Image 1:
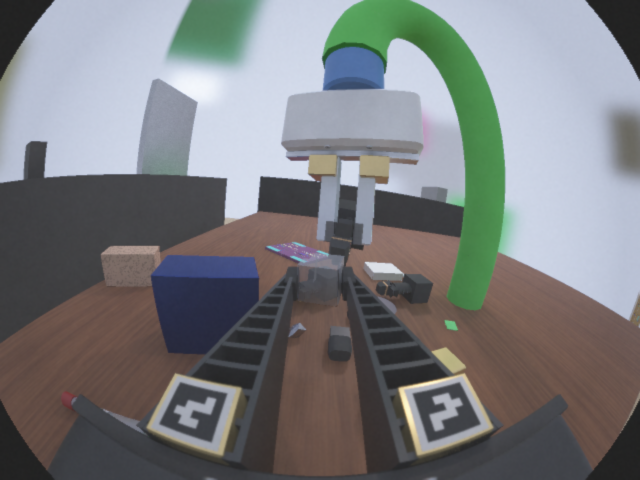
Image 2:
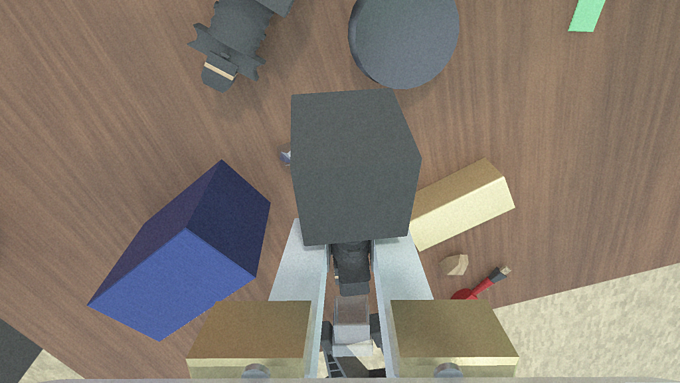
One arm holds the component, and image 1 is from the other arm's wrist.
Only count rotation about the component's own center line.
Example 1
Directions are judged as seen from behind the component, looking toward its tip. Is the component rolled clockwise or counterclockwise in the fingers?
Counterclockwise
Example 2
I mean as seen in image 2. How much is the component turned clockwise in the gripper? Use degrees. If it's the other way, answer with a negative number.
-6
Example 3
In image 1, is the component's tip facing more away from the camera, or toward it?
Toward
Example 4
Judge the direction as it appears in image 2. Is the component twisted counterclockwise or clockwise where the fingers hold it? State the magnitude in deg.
Counterclockwise, 6°
